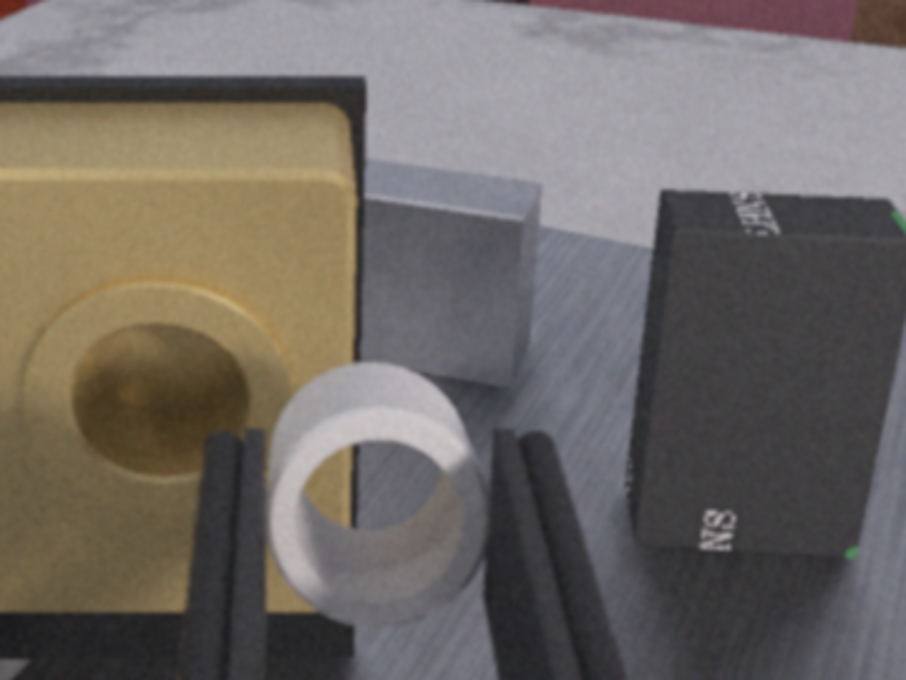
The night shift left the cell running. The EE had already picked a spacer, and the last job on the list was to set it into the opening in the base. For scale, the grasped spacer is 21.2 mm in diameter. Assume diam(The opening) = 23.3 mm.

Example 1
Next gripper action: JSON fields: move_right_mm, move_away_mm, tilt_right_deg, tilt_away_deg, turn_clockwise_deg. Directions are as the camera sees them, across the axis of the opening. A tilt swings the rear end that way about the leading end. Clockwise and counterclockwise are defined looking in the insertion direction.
{"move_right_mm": -24.9, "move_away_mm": 13.0, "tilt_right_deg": 1, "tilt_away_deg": 18, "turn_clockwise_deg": 0}
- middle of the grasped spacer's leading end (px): (369, 459)
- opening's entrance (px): (159, 405)
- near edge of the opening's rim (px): (161, 327)
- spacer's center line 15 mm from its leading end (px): (376, 505)
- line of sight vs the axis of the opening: 33°
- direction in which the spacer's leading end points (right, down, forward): [0.01, -0.11, 0.99]
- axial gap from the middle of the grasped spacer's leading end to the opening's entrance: 0.0288 m
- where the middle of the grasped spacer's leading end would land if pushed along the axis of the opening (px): (358, 327)
